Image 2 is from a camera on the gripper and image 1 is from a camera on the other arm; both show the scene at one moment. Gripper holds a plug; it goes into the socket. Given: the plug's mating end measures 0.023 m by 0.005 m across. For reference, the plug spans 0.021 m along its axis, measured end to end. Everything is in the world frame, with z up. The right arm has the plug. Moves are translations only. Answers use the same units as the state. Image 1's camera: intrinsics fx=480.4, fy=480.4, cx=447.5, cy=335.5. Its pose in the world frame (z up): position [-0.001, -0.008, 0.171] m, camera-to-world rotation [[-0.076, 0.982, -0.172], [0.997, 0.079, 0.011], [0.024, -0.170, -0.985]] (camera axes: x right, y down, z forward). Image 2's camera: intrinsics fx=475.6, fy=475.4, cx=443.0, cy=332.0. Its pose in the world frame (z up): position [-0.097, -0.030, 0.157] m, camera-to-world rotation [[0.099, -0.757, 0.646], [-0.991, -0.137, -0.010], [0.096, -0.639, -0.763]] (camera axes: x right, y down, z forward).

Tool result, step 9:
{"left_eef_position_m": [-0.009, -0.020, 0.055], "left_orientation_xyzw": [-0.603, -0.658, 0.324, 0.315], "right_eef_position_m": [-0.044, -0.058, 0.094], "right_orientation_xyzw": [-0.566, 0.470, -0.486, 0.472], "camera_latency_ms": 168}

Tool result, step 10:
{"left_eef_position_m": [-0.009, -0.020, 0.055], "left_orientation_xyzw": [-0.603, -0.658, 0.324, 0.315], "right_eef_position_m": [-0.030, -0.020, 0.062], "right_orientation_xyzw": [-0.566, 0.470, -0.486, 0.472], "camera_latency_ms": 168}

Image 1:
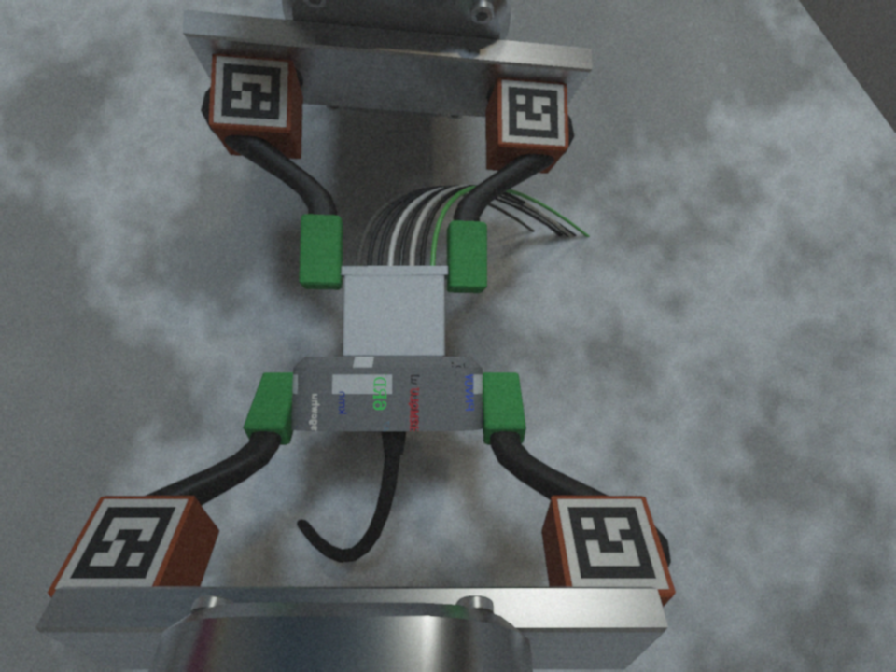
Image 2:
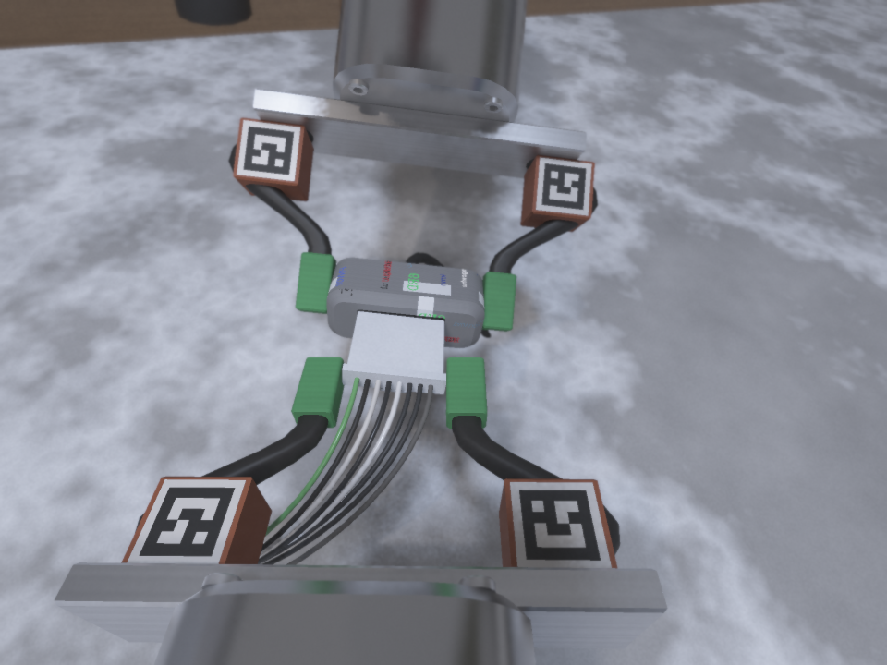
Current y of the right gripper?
-0.020 m
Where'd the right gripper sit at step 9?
[-0.044, -0.058, 0.094]
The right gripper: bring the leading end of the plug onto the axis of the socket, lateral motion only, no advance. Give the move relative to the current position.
[0.000, 0.000, 0.000]
